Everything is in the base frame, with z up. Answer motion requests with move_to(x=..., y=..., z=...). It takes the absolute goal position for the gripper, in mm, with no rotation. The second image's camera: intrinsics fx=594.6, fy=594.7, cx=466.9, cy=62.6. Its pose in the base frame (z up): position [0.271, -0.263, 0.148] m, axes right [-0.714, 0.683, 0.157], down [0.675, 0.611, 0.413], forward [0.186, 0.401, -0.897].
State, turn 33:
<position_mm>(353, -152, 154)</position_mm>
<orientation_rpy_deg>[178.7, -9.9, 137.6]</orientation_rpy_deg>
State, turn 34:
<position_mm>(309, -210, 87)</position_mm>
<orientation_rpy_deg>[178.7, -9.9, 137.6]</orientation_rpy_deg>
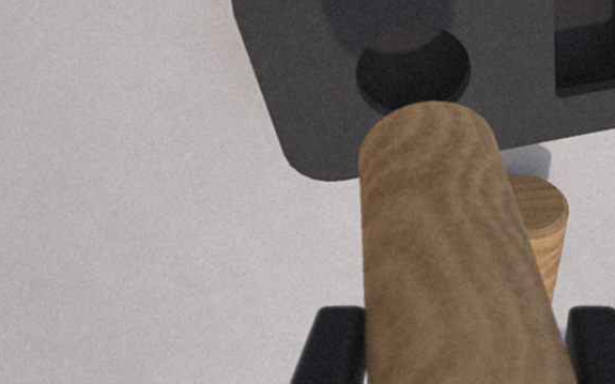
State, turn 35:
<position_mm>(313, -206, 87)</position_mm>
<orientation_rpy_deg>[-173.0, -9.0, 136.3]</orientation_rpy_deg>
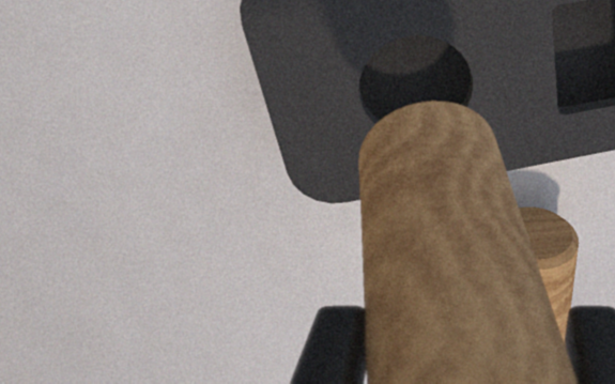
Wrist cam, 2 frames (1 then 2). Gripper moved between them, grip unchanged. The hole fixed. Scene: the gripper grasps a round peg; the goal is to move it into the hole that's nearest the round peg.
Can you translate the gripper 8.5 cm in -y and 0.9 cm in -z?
move_to(x=313, y=-291, z=78)
